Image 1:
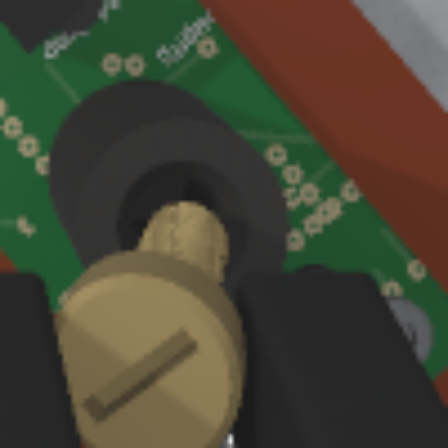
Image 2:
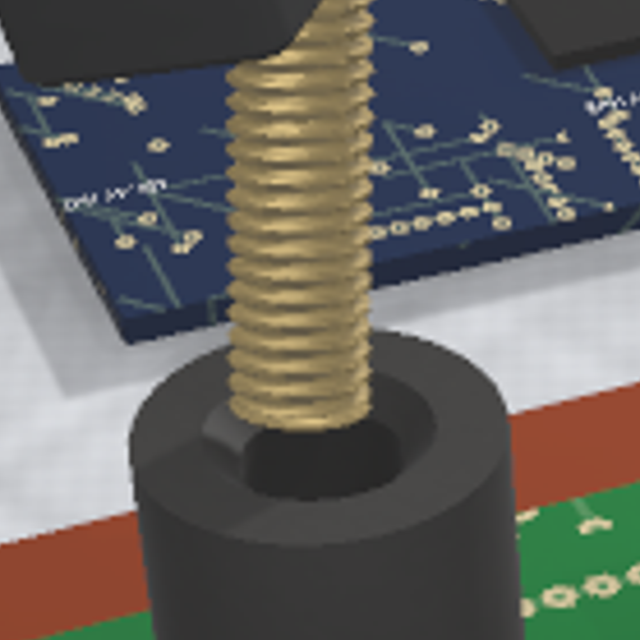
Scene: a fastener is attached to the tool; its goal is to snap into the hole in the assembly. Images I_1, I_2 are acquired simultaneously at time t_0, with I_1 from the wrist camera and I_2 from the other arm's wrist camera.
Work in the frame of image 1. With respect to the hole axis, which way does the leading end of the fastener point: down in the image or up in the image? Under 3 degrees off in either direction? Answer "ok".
ok
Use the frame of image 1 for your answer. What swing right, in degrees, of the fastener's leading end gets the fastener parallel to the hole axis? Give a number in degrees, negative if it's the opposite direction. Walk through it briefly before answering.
Leading end at [187, 241]
20 mm back along its center line: [154, 336]
If it were straight, that would be at [257, 333]
The difference has a component of 99.8 px left
At about 16.25 px/mm, that's 99.8 / 16.25 = 6.1 mm
Its rear end leans asin(6.1 / 20) = 18° that way, so its leading end points right
Answer: -18
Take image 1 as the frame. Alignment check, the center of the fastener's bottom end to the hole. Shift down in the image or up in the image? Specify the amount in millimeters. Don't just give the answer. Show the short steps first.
Leading end at [187, 241], hole at [183, 227]
Gap along the axis ≈ 1.0 mm
Pushed straight in, it lands at [184, 237]
Its miss has a component of 10.1 px down in the image
Scale that way ≈ 13.75 px/mm
Offset = 10.1 / 13.75 = 0.7 mm
Answer: up, 0.7 mm
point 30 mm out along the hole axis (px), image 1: [297, 374]
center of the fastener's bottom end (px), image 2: [299, 410]
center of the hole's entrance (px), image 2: [319, 432]
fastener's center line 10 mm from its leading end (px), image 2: [299, 169]
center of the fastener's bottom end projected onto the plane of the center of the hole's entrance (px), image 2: [301, 430]
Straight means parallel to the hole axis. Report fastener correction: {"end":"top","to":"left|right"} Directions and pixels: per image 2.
{"end":"top","to":"left"}
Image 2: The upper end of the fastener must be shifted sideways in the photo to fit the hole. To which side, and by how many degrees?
Left, 6°
